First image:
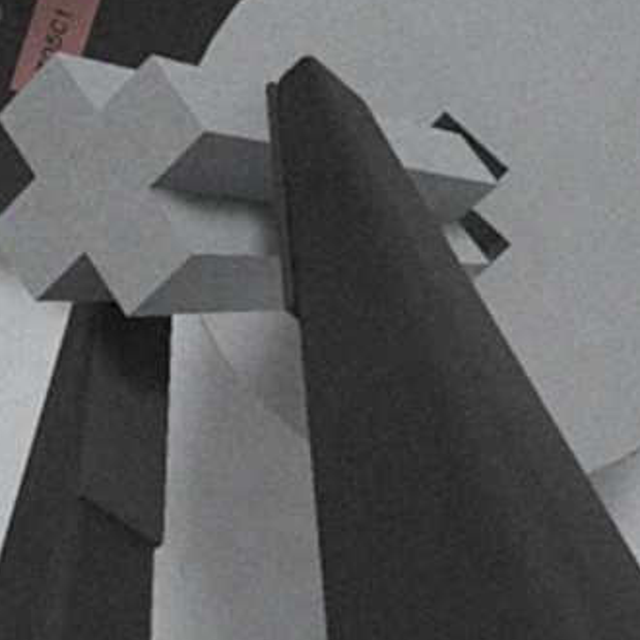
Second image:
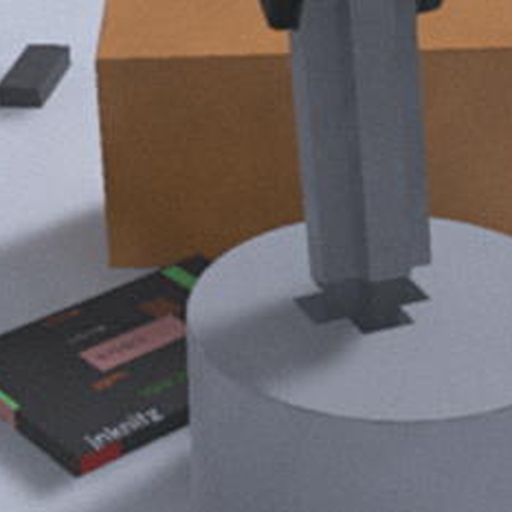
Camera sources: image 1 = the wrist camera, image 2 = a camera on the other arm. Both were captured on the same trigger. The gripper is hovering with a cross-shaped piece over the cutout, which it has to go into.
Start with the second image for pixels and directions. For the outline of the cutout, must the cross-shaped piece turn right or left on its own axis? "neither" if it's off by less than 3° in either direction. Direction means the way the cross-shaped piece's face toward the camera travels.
right

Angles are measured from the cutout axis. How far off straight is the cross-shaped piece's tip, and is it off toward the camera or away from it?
18.4°, toward the camera

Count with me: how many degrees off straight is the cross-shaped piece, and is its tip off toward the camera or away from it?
18.4 degrees, toward the camera.

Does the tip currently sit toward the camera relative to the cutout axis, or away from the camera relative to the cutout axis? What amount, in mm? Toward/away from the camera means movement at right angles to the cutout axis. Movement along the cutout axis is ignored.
0.1 mm toward

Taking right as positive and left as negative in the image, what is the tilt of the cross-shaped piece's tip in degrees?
7.9°

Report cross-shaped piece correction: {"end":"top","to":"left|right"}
{"end":"top","to":"right"}
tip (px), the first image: [414, 216]
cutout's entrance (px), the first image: [411, 209]
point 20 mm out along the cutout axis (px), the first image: [384, 244]
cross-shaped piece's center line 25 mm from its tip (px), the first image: [329, 207]
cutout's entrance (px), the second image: [361, 298]
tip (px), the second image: [370, 271]
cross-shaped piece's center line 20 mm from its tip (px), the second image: [362, 167]
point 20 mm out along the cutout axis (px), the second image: [366, 206]
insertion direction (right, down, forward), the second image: [0.04, 0.76, 0.64]
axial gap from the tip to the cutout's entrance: 6.4 mm
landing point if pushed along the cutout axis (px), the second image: [369, 299]
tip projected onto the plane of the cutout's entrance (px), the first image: [422, 206]

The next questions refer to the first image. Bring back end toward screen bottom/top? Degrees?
Toward screen bottom, 13.6°

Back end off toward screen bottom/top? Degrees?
Toward screen top, 13.6°

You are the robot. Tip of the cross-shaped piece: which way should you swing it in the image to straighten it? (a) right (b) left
b

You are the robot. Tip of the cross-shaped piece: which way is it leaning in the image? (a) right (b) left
a
